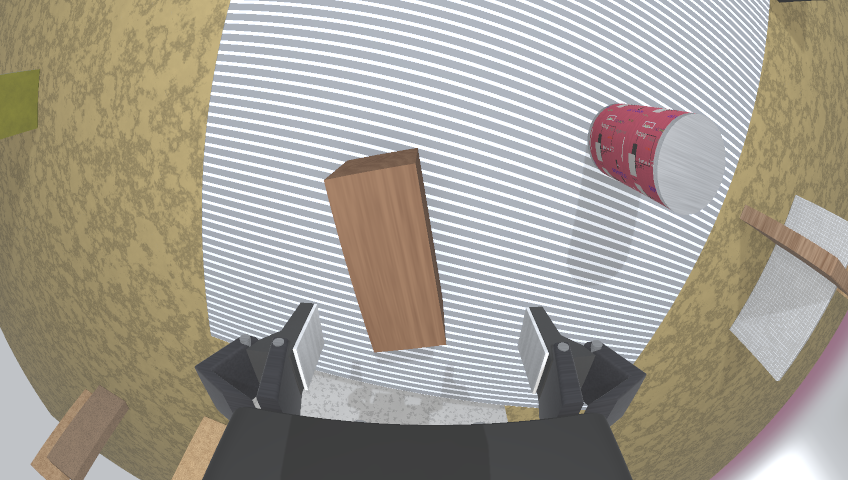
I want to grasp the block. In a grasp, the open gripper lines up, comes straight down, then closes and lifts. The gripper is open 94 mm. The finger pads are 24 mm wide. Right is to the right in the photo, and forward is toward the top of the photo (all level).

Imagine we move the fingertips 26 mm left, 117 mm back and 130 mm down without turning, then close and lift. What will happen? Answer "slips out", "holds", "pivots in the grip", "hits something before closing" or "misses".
slips out

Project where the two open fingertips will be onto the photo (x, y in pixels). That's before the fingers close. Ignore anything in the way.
(349, 334) and (445, 337)

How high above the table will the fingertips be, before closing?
43 mm
